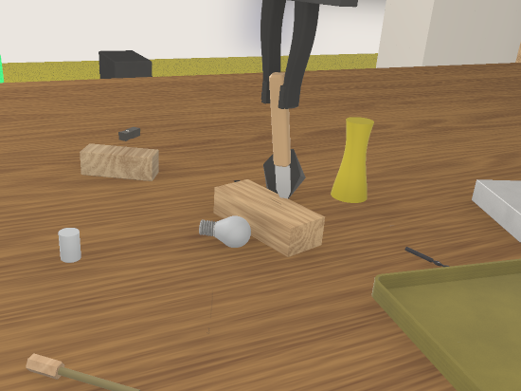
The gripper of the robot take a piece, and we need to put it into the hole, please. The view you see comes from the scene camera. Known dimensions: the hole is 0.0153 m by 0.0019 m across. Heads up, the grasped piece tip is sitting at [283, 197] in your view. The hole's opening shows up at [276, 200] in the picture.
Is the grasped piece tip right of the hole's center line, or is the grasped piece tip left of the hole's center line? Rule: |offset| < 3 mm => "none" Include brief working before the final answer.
Tip at [283, 197], hole at [276, 200]
Gap along the axis ≈ 0.5 mm
Pushed straight in, it lands at [283, 198]
Its miss has a component of 7.5 px right
Scale that way ≈ 1.07 px/mm
Offset = 7.5 / 1.07 = 7.0 mm
Answer: Right

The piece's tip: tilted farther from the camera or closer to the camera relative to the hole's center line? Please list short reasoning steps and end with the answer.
If it were straight, the piece would be seen about 67° from end-on
It's seen about 62° from end-on
Its top leans 67 - 62 = 5° closer to the camera, so its tip points farther from the camera
Answer: Farther

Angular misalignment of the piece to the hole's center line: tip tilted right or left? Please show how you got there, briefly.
Tip at [283, 197]
50 mm back along its center line: [281, 148]
If it were straight, that would be at [288, 146]
The difference has a component of 7.0 px left
At about 1.11 px/mm, that's 7.0 / 1.11 = 6.3 mm
Its top leans asin(6.3 / 50) = 7° that way, so its tip points right
Answer: Right

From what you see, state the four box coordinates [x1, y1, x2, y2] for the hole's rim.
[269, 197, 282, 203]

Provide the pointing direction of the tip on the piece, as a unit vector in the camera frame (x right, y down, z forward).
[0.09, 0.87, 0.48]
